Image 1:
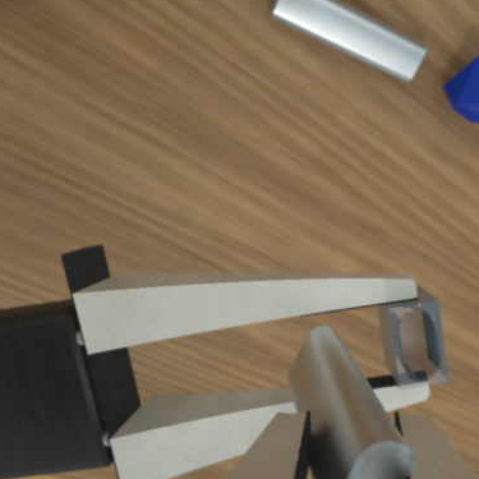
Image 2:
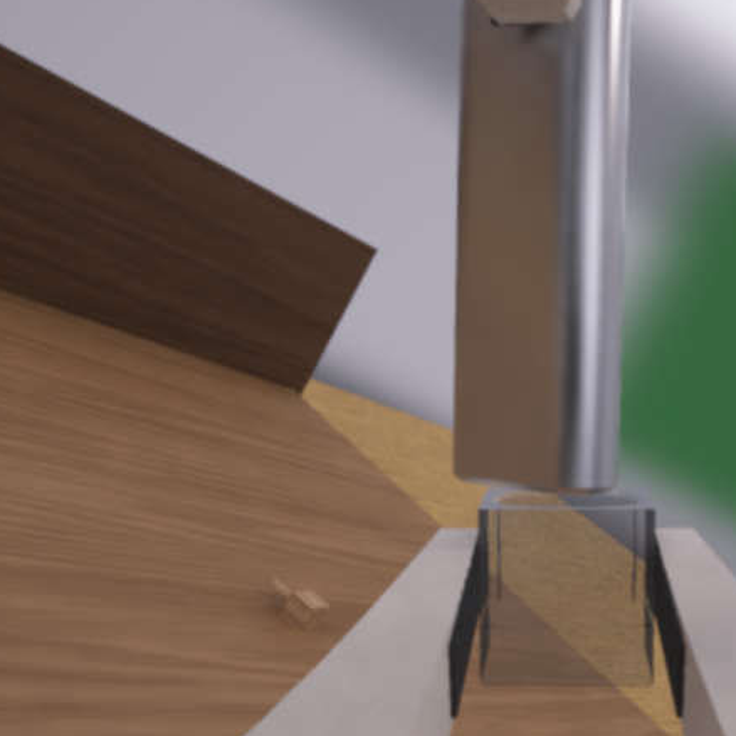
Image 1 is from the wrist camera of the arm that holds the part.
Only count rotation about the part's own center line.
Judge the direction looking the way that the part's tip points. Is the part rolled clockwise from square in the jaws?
Yes
